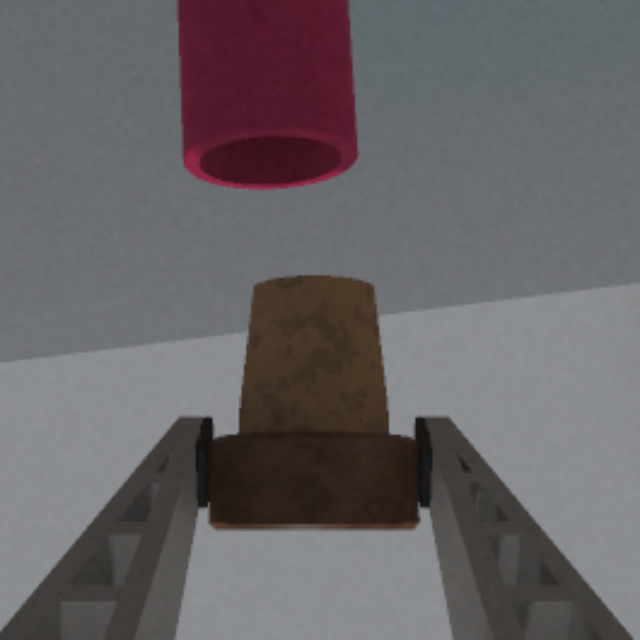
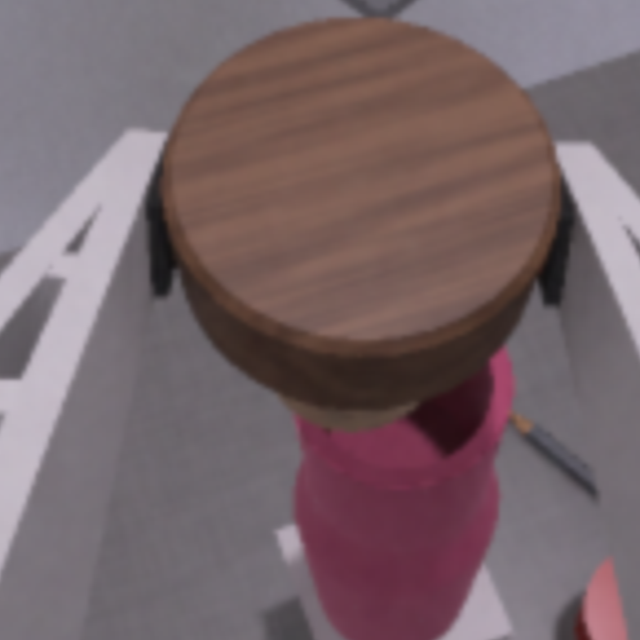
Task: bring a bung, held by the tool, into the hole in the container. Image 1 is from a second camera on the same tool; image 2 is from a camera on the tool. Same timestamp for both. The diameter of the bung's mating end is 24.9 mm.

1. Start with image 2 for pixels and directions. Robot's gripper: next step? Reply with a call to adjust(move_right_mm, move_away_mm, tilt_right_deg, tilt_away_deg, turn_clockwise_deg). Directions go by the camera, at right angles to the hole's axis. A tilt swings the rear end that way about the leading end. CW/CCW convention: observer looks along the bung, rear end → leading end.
adjust(6.5, 5.5, -3, 0, 0)
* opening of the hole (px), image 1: [271, 162]
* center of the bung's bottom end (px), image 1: [313, 289]
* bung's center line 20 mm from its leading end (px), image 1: [313, 405]
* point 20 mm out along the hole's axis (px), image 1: [276, 270]
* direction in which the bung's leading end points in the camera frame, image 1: [0.00, -0.99, 0.16]
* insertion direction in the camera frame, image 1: [-0.05, -0.99, 0.16]
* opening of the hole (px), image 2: [401, 381]
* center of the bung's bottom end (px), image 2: [350, 349]
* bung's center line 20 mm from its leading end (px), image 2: [355, 272]
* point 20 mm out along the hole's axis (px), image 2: [403, 323]
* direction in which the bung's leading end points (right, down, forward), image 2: [-0.02, 0.62, 0.78]
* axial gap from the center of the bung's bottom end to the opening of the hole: 25.0 mm
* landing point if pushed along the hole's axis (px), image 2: [355, 419]
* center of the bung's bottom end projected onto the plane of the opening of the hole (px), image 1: [306, 149]

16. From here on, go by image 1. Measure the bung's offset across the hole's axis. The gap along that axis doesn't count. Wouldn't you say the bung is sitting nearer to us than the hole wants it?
Yes

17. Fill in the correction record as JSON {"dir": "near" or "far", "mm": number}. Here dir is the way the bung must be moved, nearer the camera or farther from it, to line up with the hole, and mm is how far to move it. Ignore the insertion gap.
{"dir": "far", "mm": 5.7}

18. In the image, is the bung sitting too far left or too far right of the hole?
Right

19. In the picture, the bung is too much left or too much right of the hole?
Too much right
